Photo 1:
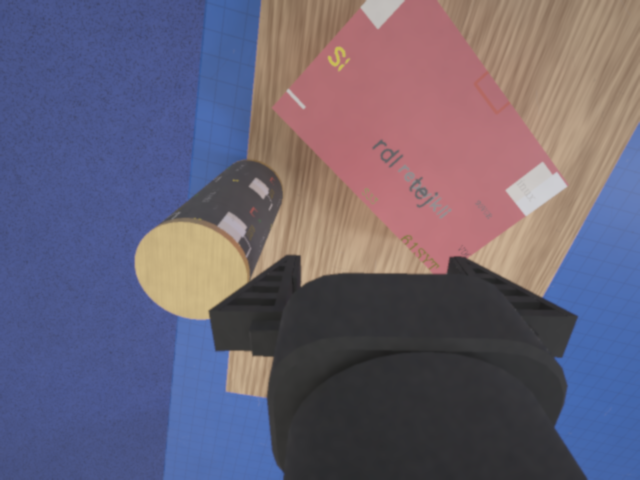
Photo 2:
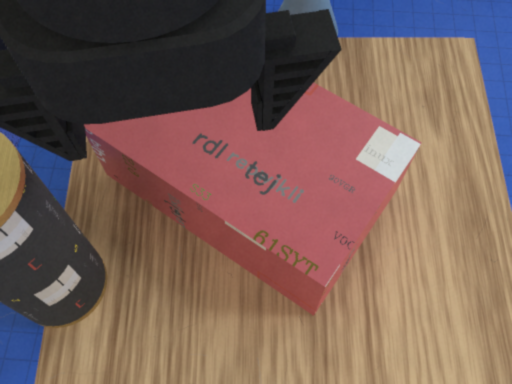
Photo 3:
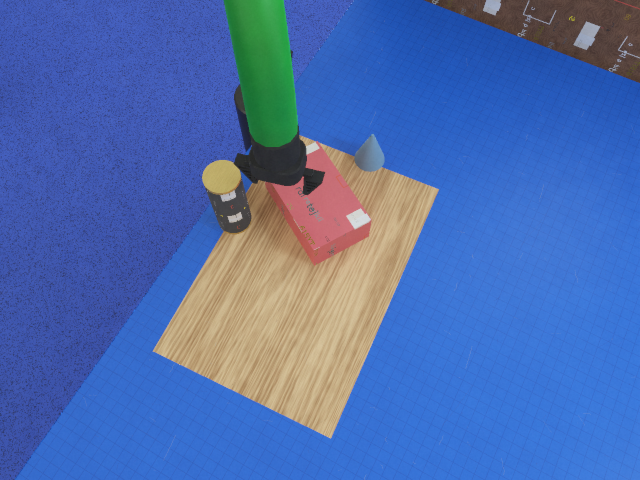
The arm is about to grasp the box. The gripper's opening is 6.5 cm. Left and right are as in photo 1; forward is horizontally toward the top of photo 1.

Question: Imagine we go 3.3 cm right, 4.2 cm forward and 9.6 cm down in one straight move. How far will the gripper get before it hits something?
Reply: About 8.9 cm
